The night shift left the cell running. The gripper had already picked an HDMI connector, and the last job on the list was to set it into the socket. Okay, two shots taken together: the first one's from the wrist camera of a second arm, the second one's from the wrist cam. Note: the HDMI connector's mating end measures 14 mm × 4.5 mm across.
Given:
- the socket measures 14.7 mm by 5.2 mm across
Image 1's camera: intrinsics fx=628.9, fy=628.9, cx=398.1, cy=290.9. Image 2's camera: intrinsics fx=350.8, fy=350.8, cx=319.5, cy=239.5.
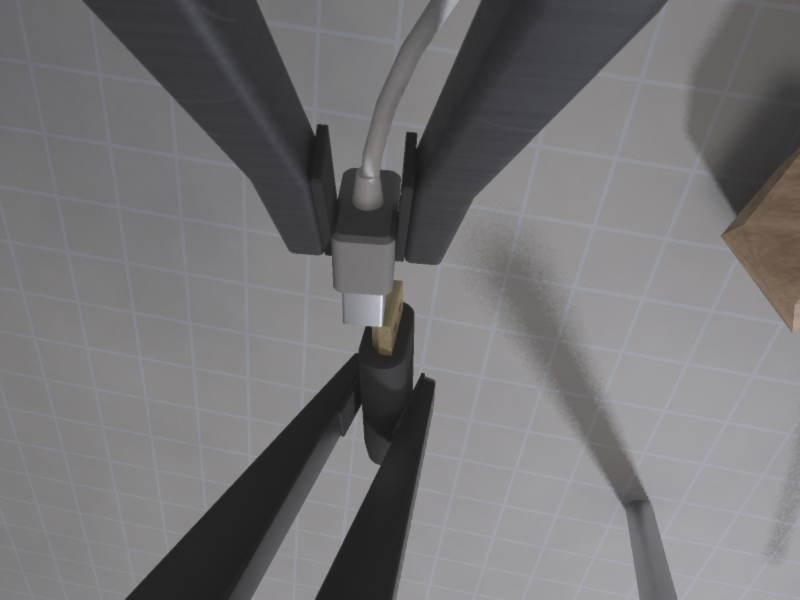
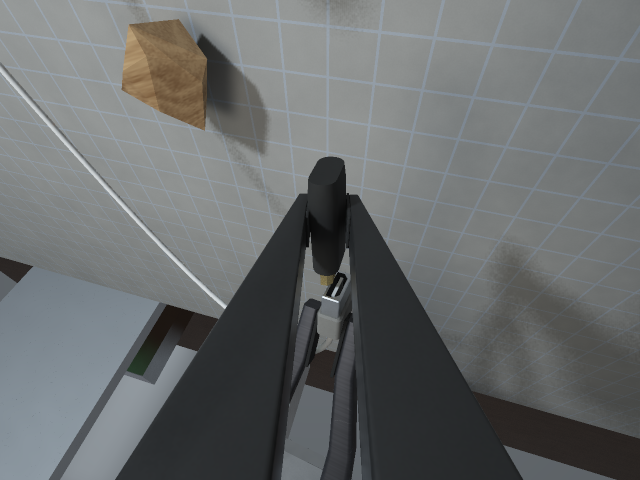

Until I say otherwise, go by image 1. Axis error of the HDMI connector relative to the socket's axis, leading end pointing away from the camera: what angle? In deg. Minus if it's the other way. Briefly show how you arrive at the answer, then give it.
Leading end at [386, 301]
30 mm back along its center line: [388, 390]
If it were straight, that would be at [383, 384]
The difference has a component of 5.9 px towards the camera
At about 3.45 px/mm, that's 5.9 / 3.45 = 1.7 mm
Its tail end leans asin(1.7 / 30) = 3° that way, so its leading end points away from the camera
Answer: 3

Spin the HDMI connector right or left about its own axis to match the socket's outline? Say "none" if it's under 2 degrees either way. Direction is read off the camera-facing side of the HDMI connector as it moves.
right

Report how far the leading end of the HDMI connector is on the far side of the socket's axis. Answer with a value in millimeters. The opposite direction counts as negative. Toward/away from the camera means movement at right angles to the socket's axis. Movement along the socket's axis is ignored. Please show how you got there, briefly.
Image 1: leading end at [386, 301], socket at [366, 294]
Image 2: leading end at [330, 273], socket at [337, 285]
Let g be the gap along the axis, d the offset away from image 1's camera, and s the offset to the right in image 1
s ≈ 4.1 mm
In image 1 it looks 1.5 mm out along the axis: 0.68 g - 0.73 d + 0.02 s = 1.5
In image 2 it looks 4.3 mm out along the axis: 0.69 g + 0.68 d + 0.25 s = 4.3
Solving: g = 3.5 mm, d = 1.3 mm
Answer: 1.3

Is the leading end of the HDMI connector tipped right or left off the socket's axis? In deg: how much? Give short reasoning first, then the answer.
Leading end at [386, 301]
30 mm back along its center line: [388, 390]
If it were straight, that would be at [383, 384]
The difference has a component of 5.5 px right
At about 4.14 px/mm, that's 5.5 / 4.14 = 1.3 mm
Its tail end leans asin(1.3 / 30) = 2° that way, so its leading end points left
Answer: left, 2 degrees
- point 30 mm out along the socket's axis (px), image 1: [365, 380]
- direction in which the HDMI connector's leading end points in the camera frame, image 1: [0.00, -0.72, -0.69]
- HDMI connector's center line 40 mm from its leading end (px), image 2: [327, 193]
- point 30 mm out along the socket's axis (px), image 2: [342, 227]
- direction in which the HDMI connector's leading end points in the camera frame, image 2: [0.04, 0.75, 0.65]
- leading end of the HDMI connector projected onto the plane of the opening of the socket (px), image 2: [330, 279]
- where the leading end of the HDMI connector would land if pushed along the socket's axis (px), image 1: [387, 289]

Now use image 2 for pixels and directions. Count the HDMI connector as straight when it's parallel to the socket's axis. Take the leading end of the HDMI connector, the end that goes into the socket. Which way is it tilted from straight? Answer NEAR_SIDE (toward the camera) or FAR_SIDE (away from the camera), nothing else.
FAR_SIDE

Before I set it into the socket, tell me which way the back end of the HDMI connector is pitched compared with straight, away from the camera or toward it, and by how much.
Toward the camera by 2°
